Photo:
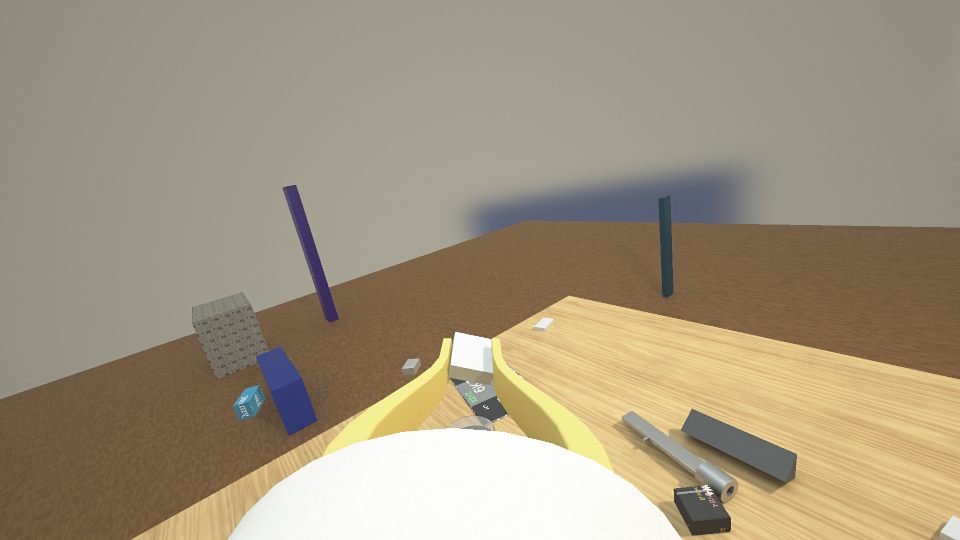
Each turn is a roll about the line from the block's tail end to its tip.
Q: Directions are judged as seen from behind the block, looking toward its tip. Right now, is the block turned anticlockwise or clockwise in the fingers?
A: clockwise
